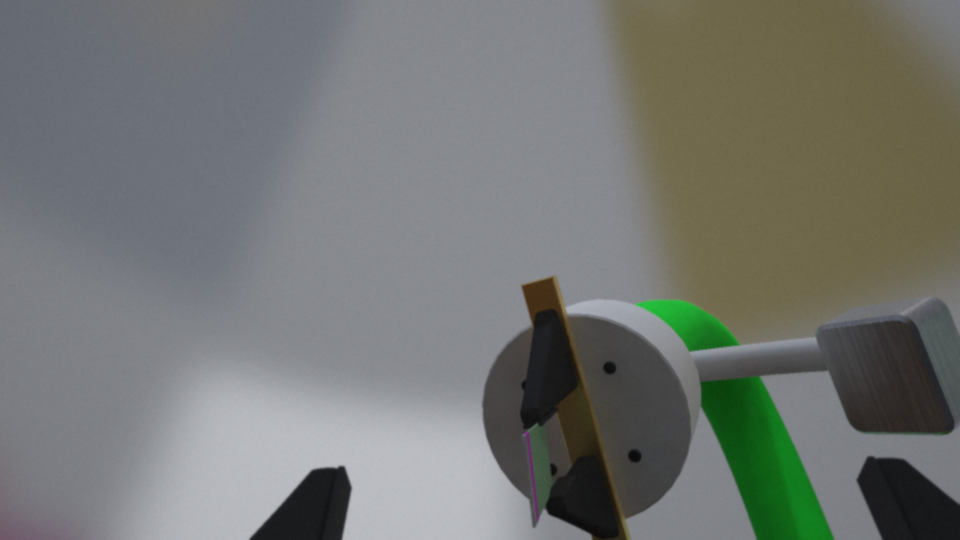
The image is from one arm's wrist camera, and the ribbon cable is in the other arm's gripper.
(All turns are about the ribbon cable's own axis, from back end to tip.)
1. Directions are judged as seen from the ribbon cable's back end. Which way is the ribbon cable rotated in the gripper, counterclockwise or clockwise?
counterclockwise
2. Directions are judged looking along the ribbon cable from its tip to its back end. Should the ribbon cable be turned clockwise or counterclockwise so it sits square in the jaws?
counterclockwise
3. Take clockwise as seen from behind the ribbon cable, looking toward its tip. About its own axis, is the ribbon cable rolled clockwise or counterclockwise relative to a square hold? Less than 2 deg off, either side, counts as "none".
counterclockwise
